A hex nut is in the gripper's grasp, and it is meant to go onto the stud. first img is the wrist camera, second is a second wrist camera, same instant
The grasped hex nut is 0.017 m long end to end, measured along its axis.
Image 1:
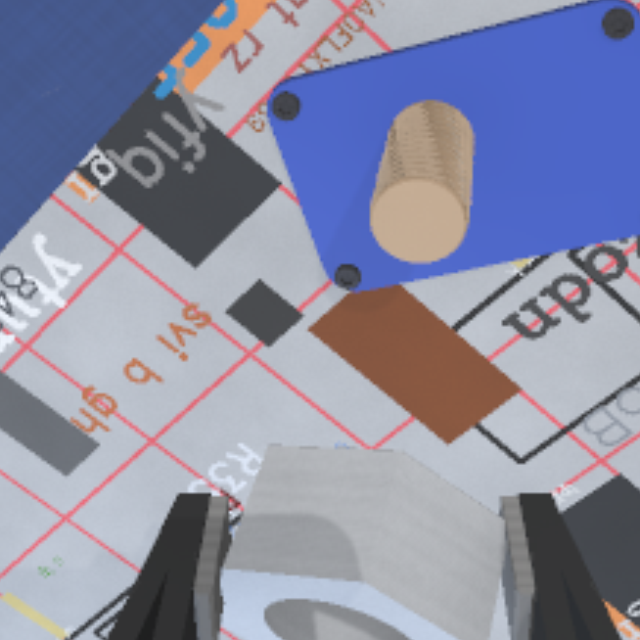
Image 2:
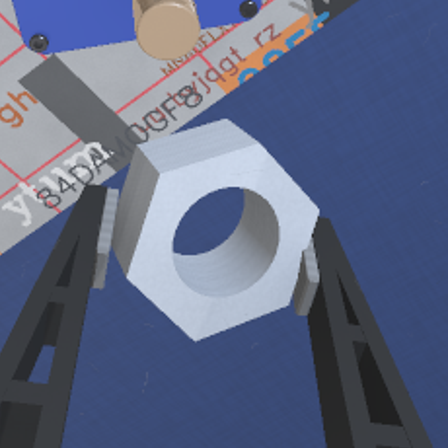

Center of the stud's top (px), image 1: (418, 222)
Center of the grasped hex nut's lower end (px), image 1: (377, 513)
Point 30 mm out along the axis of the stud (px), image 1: (405, 305)
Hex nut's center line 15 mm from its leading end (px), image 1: (346, 622)
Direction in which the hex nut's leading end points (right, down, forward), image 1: [0.26, -0.72, 0.65]
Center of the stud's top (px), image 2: (168, 33)
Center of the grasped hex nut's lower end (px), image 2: (197, 206)
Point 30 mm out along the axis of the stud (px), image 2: (177, 85)
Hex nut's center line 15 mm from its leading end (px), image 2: (223, 237)
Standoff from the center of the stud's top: 78.5 mm
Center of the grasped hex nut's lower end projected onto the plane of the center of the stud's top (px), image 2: (167, 28)
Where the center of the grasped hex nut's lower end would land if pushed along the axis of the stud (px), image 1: (420, 228)
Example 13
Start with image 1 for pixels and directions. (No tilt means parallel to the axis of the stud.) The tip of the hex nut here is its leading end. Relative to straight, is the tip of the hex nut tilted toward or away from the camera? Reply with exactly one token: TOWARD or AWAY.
TOWARD
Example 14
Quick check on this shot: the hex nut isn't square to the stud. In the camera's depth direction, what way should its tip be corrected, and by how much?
Away from the camera, 20°
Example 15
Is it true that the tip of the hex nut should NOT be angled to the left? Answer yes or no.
no
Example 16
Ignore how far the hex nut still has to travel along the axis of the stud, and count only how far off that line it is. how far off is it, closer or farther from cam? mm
farther, 1.4 mm
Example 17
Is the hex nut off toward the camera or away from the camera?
away from the camera
